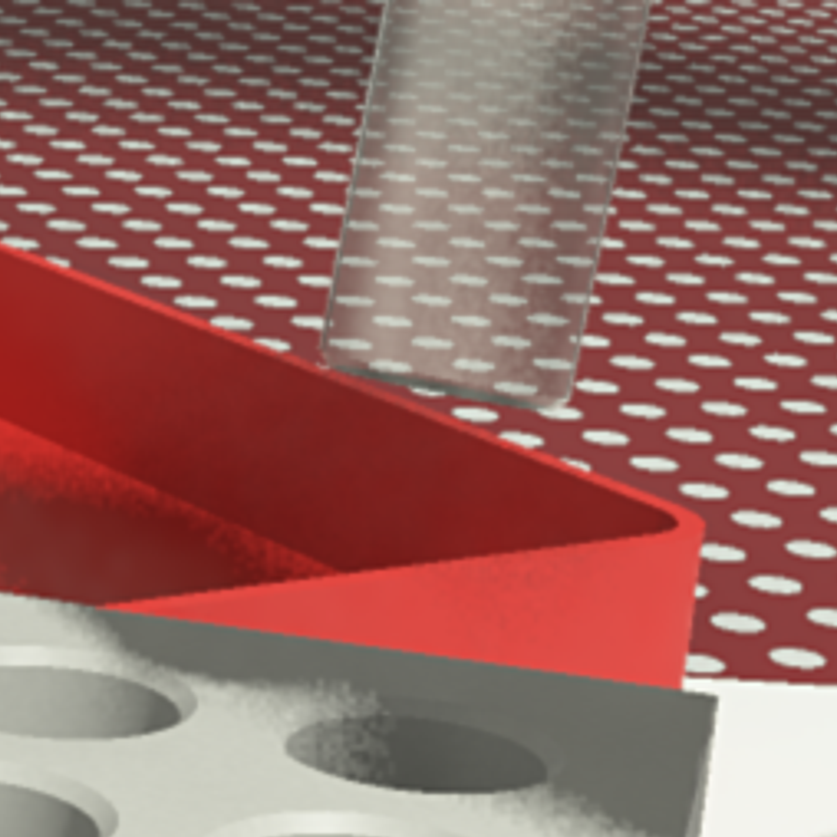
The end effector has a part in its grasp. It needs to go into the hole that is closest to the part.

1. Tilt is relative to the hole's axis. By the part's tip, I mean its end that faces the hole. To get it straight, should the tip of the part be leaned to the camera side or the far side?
Lean it 11° to the far side.
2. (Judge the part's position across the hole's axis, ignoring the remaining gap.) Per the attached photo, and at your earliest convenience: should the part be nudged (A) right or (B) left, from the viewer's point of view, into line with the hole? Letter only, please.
A
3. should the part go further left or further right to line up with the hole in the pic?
further right
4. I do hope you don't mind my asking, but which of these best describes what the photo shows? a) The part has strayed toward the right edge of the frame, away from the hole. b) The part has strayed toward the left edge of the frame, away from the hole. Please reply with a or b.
b
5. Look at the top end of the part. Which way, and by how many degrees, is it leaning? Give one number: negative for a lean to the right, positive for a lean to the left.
-5°
